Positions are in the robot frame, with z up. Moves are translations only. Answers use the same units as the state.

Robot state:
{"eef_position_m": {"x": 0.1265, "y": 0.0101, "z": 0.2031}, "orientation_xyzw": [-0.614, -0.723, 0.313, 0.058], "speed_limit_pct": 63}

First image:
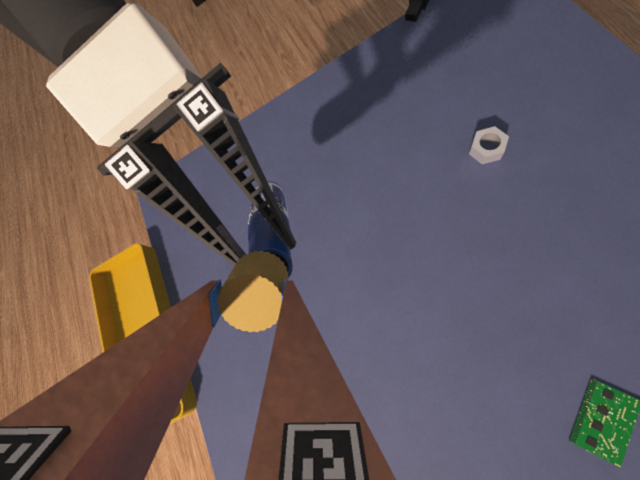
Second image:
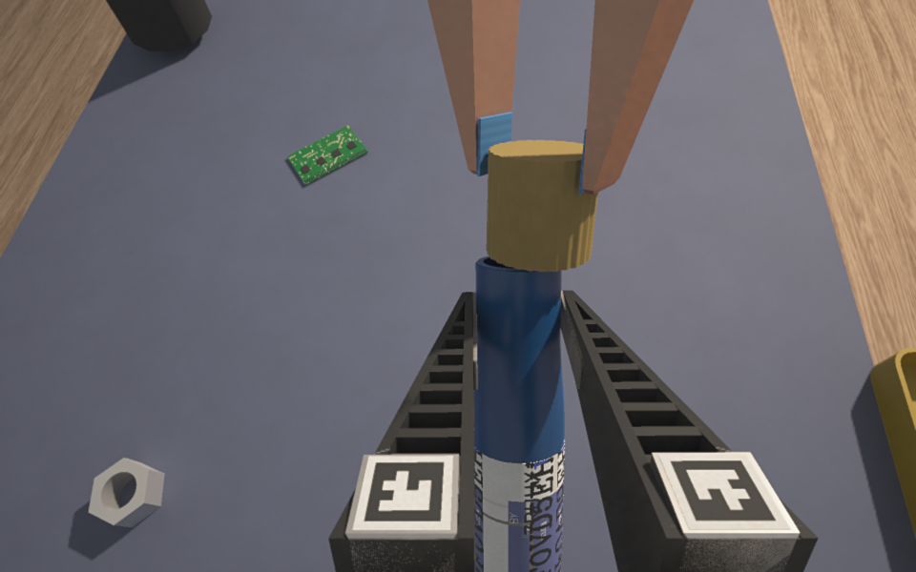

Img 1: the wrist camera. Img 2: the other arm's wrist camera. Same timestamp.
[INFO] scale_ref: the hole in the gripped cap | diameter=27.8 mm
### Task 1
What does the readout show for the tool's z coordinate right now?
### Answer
0.2031
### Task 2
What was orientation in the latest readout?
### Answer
[-0.614, -0.723, 0.313, 0.058]
